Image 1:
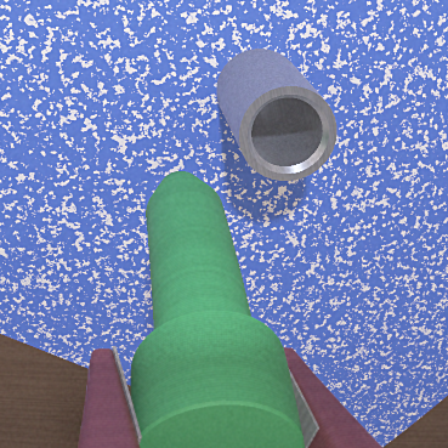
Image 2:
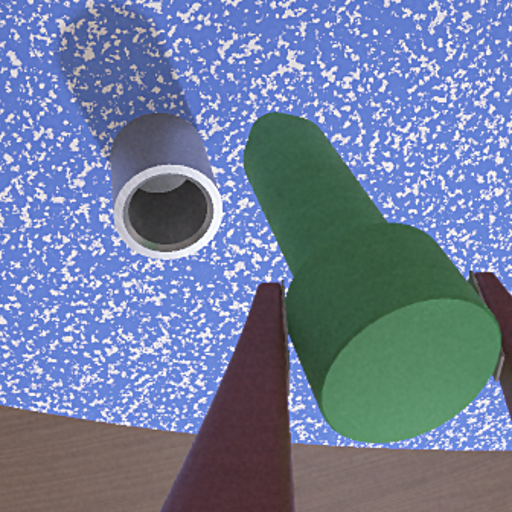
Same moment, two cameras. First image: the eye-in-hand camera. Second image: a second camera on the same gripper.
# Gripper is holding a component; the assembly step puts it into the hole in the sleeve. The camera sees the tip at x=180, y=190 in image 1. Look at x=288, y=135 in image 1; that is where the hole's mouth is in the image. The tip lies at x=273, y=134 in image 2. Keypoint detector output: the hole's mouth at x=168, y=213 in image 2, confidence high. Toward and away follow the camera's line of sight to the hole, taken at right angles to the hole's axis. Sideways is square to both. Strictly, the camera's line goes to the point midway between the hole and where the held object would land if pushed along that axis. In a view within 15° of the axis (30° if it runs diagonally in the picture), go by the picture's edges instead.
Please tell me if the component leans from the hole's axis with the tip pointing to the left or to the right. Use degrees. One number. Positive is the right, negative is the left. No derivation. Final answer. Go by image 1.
1.1
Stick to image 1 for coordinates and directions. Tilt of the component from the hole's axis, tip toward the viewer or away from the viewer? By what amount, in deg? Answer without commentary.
away, 0.8 degrees
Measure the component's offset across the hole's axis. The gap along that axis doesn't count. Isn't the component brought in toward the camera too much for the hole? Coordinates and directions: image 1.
No
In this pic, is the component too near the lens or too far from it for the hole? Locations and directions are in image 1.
Too far
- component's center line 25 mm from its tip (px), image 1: x=189, y=237
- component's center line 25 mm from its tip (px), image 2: x=298, y=178
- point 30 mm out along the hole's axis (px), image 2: x=180, y=276
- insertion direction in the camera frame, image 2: [-0.19, -0.37, 0.91]
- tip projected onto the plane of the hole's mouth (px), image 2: x=270, y=129
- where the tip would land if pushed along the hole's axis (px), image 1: x=179, y=185
